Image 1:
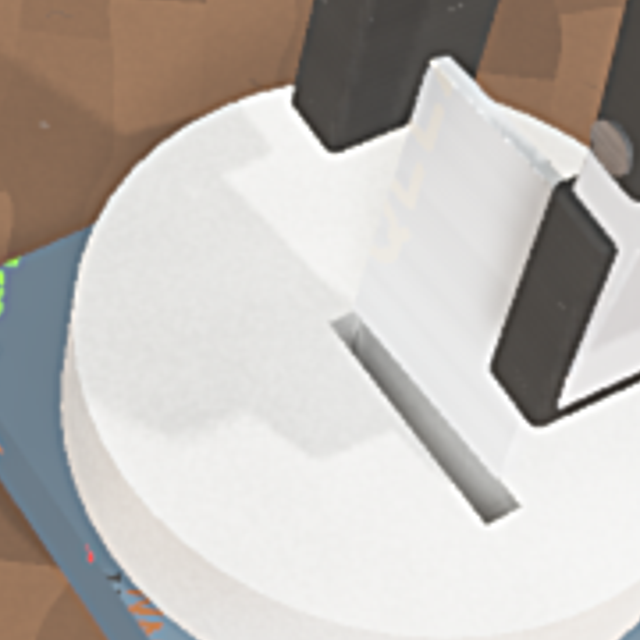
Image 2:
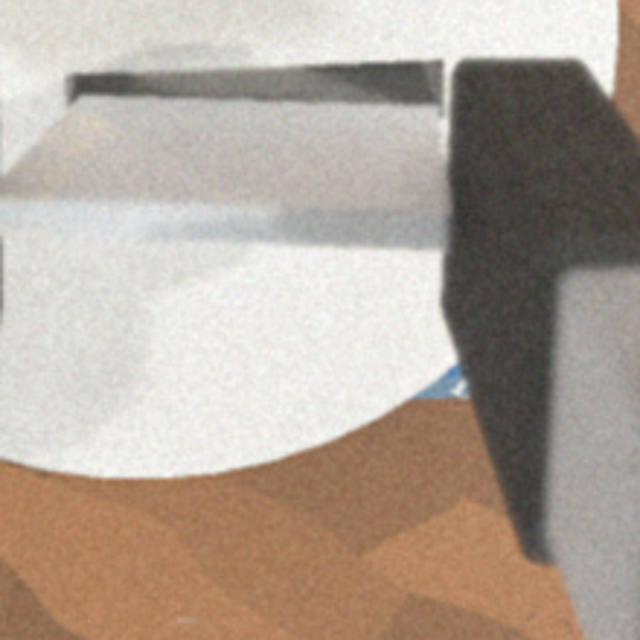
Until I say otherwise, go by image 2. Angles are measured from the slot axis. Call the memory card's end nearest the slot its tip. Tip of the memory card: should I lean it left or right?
Left.
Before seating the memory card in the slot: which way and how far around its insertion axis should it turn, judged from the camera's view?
counterclockwise 2°
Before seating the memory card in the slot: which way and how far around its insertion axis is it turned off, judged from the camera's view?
clockwise 2°
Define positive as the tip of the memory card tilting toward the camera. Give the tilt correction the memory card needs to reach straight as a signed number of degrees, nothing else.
10
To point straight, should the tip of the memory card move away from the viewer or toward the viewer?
toward
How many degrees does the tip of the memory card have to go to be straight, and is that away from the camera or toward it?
10°, toward the camera
